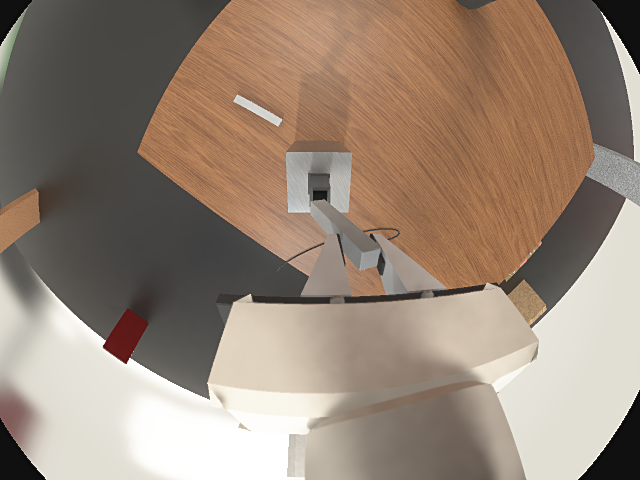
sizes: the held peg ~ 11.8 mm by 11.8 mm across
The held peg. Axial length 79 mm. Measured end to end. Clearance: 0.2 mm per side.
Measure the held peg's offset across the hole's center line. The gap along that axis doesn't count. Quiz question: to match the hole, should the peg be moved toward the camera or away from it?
Toward it

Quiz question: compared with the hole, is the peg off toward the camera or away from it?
Away from it

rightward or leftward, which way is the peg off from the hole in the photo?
leftward

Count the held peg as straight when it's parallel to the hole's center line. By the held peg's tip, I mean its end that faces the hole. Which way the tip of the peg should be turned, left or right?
It should be turned to the right.
